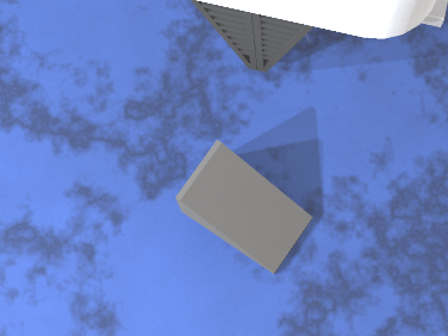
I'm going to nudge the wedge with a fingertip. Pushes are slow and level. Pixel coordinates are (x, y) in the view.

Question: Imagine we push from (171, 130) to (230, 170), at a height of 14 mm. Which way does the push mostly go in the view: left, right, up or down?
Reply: right

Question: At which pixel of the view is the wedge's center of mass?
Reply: (234, 202)

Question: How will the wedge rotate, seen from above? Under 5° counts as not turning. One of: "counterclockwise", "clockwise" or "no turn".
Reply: clockwise
